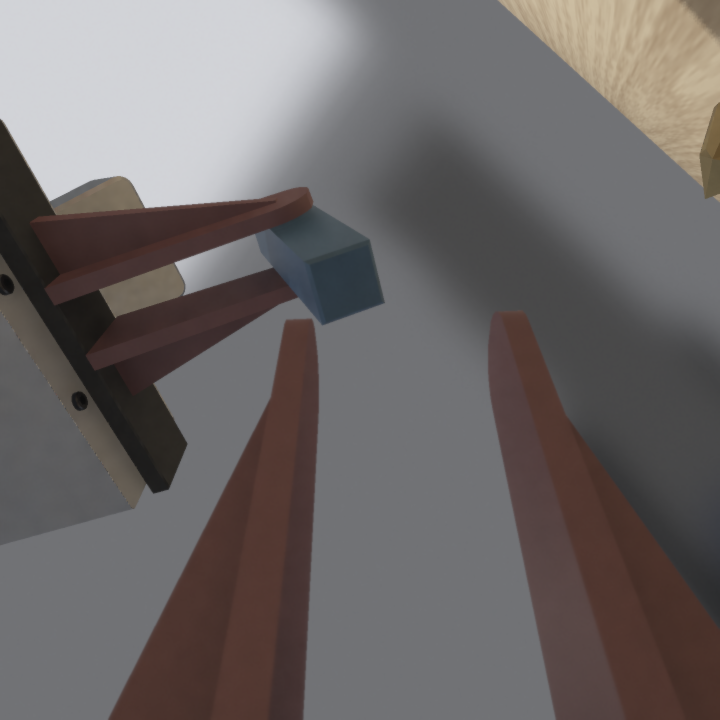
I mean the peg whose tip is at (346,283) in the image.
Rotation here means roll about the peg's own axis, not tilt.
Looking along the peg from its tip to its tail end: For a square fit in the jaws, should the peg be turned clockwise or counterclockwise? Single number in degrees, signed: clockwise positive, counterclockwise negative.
-6
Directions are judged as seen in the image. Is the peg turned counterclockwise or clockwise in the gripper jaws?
clockwise
